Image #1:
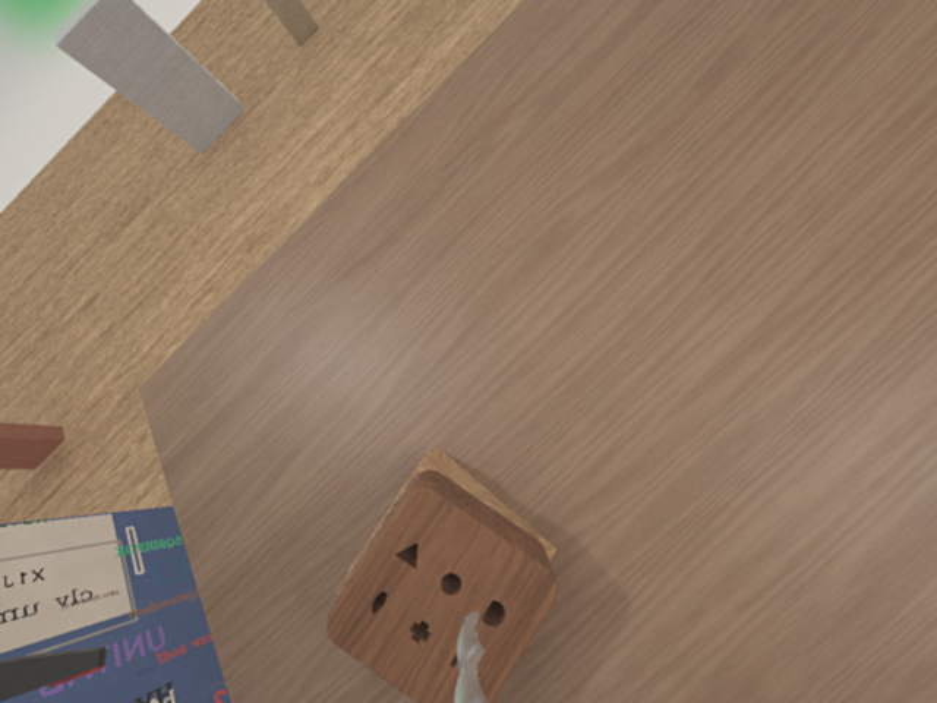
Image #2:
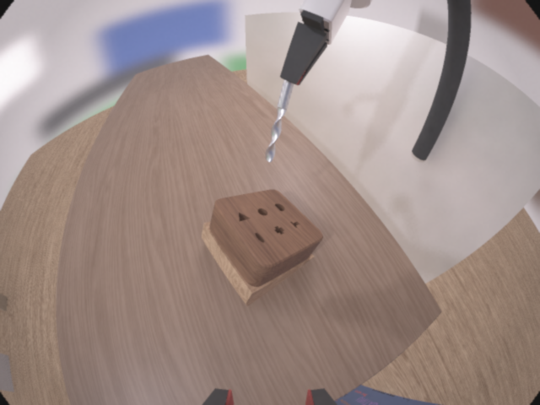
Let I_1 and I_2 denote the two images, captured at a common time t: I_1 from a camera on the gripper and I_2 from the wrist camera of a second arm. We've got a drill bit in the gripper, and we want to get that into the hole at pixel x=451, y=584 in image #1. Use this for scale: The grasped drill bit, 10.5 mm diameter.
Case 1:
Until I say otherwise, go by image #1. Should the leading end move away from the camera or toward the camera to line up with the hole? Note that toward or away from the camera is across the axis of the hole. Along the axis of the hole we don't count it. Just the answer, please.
Away
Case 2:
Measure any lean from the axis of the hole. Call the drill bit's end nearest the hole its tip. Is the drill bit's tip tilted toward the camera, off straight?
No.
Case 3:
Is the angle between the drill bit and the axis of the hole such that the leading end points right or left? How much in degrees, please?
0°
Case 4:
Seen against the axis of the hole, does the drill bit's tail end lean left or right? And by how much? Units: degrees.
0°
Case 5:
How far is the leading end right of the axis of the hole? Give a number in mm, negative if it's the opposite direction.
10
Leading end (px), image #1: (470, 620)
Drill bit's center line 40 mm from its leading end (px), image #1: (470, 688)
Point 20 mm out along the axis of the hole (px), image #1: (449, 606)
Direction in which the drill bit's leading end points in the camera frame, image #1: [-0.01, 0.19, 0.98]
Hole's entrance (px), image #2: (262, 211)
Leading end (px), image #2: (268, 160)
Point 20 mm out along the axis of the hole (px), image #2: (268, 198)
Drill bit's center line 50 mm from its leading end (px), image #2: (279, 116)
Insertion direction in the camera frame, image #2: [-0.34, 0.76, 0.56]
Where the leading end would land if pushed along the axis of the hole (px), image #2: (252, 201)
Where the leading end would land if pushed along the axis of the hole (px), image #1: (470, 553)
